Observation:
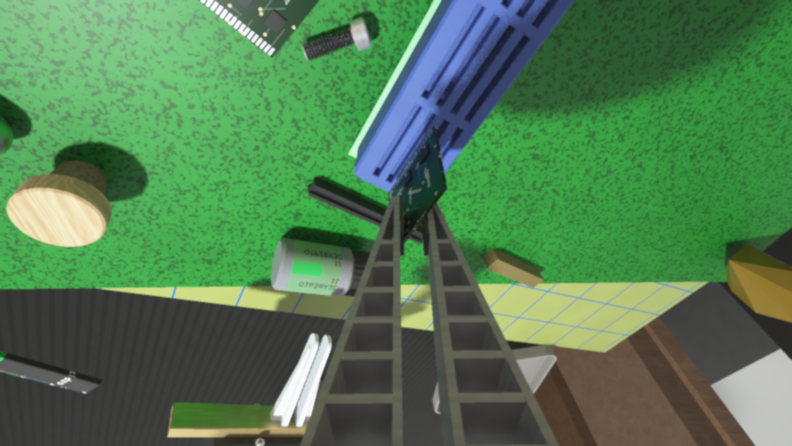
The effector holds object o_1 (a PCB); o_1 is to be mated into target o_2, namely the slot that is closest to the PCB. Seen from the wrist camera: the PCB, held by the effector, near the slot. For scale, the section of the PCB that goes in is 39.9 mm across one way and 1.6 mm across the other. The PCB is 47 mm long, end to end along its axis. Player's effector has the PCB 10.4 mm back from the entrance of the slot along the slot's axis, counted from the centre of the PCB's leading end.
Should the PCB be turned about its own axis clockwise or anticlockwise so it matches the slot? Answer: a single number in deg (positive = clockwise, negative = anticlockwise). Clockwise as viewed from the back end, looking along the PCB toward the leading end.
0

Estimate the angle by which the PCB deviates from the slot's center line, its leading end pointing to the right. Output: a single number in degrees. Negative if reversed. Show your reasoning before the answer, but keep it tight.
Leading end at (411, 161)
30 mm back along its center line: (413, 199)
If it were straight, that would be at (413, 199)
The difference has a component of 0.2 px to the left
At about 2.5 px/mm, that's 0.2 / 2.5 = 0.1 mm
Its back end leans asin(0.1 / 30) = 0° that way
Answer: 0

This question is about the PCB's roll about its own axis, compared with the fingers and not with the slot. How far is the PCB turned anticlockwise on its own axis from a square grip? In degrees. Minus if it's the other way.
-30

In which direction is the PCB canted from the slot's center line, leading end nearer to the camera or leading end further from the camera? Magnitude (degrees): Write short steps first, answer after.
If it were straight, the PCB would be seen about 30° from end-on
It's seen about 30° from end-on
Its back end leans 30 - 30 = 0°
Answer: 0 degrees
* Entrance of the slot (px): (409, 149)
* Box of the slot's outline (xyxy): [386, 112, 436, 183]
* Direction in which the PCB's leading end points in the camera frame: [0.00, -0.63, 0.78]
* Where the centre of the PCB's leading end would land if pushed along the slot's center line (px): (410, 150)
